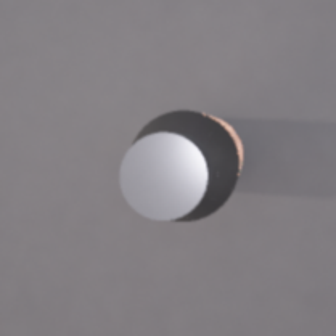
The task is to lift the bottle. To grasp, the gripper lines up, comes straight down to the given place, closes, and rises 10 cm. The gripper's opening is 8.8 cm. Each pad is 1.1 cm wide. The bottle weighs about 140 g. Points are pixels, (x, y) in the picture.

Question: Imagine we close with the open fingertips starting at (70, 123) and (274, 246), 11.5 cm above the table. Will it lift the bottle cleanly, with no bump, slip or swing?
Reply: Yes
